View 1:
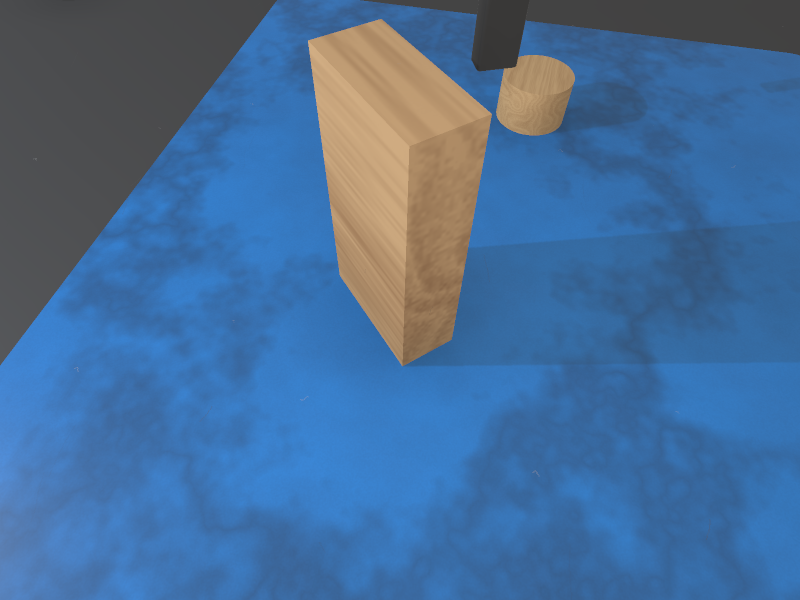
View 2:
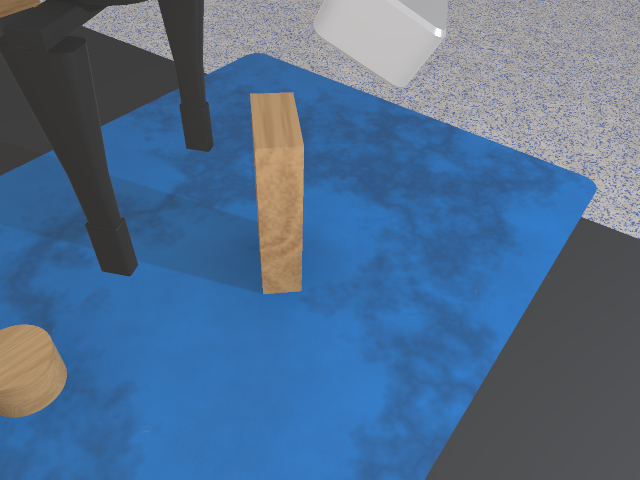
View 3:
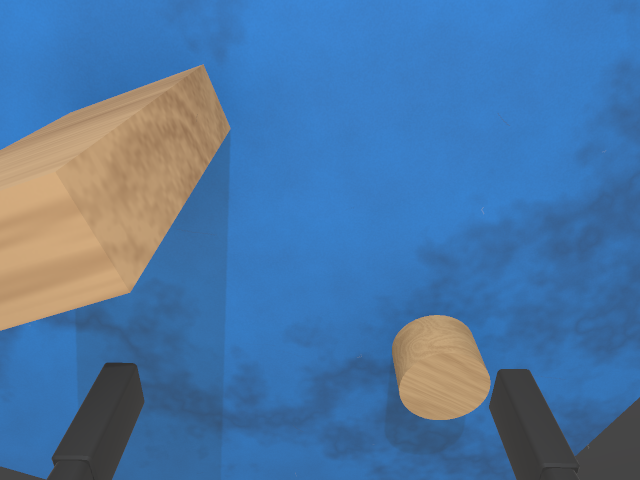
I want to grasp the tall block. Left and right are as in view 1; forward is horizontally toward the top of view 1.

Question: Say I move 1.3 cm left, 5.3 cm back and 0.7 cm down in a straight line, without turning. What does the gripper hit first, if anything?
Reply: The tall block
